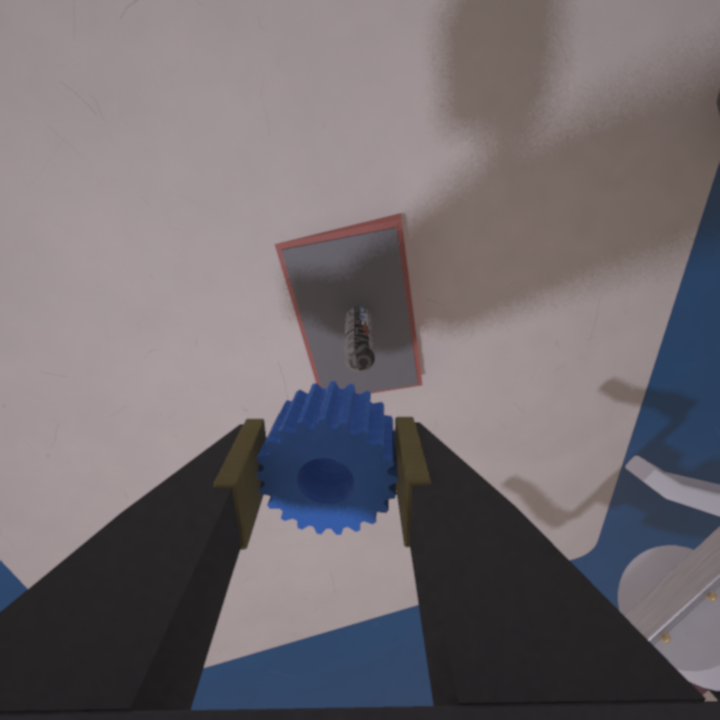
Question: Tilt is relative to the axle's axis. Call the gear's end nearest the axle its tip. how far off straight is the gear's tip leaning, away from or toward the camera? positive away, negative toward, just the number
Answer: +8°
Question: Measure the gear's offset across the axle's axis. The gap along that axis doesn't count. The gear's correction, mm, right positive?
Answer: 8 mm
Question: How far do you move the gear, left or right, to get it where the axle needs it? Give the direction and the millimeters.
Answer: 8 mm right
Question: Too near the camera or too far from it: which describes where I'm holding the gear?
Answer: Too near the camera.
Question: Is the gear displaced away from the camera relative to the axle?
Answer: No
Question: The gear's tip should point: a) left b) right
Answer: a
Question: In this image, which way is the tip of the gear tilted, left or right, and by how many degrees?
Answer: Right, 5 degrees
